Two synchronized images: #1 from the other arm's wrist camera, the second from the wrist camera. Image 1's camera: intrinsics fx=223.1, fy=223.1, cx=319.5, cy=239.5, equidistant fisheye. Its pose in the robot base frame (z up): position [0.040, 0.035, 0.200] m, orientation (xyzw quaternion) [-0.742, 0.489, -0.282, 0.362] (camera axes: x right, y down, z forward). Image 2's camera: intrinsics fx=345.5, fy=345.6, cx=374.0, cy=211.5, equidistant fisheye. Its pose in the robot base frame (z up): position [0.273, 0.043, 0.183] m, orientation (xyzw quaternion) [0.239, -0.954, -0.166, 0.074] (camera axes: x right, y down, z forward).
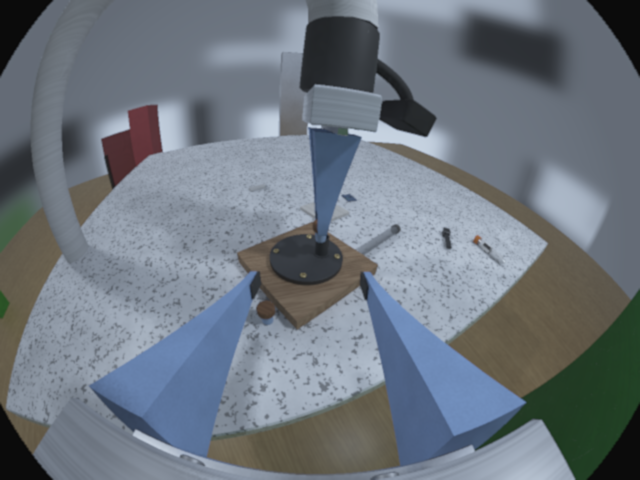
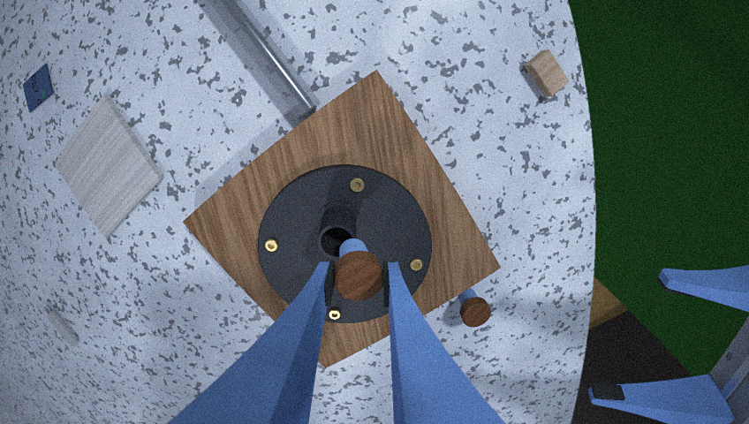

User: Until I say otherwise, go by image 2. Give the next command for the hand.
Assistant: Swing the held bung's tail end 6.2 degrees to the left and 3.6 degrees nearer to the camera, pivoting on its tip. Move the held bung 7 mm to the left and 3 mm nearer to the camera. Then slide it straight in.
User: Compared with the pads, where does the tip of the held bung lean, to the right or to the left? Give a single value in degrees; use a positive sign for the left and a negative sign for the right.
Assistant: +9.4
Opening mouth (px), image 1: (322, 236)
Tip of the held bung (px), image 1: (320, 239)
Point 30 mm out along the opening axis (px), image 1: (324, 214)
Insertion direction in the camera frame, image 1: [-0.06, 0.81, 0.58]
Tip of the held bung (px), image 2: (352, 250)
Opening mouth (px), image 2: (336, 242)
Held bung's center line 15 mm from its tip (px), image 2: (357, 269)
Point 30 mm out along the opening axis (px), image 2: (333, 279)
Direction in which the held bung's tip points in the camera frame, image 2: [-0.16, -0.41, 0.90]
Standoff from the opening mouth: 1 mm
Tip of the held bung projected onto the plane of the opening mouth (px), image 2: (352, 249)
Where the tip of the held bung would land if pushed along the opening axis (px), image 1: (320, 239)
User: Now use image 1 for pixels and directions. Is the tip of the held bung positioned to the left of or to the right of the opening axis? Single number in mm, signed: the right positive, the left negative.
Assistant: -2
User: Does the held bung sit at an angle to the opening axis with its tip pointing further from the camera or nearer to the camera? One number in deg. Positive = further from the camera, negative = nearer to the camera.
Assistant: +6.6
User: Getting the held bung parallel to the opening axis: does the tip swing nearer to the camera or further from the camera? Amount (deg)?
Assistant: 6.6 degrees nearer
